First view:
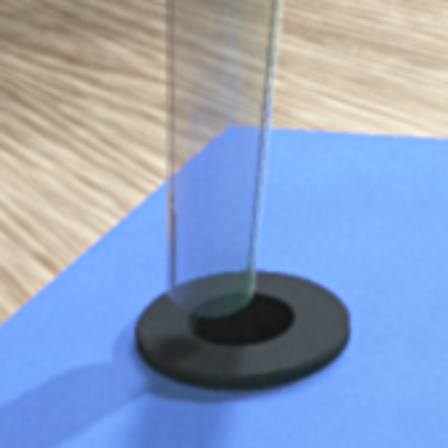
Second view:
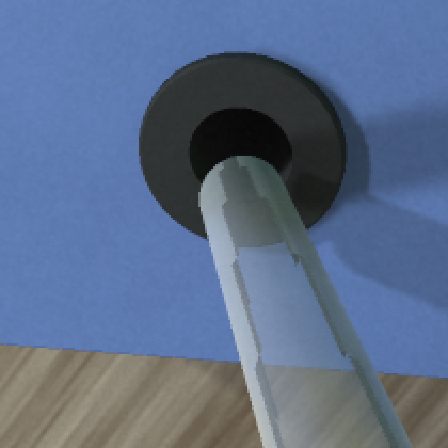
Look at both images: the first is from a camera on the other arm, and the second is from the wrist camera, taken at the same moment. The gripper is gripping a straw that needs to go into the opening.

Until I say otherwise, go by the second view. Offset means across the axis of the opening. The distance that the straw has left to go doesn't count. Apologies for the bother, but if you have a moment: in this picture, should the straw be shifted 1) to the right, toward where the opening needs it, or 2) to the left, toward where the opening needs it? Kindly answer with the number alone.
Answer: 2
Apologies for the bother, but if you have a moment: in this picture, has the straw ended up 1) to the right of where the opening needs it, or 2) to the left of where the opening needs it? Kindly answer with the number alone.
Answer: 1
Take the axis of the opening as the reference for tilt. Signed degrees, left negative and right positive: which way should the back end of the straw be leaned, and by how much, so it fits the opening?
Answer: -10°
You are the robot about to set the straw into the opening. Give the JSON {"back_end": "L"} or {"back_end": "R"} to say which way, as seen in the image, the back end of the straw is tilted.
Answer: {"back_end": "R"}
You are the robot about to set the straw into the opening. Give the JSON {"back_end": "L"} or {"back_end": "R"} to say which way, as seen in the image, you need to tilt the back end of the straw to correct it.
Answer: {"back_end": "L"}
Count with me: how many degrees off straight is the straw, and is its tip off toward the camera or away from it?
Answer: 17 degrees, away from the camera.
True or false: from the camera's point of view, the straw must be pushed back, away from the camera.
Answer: False
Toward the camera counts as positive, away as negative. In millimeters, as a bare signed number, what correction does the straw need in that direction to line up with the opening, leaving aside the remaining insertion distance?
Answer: 2.7
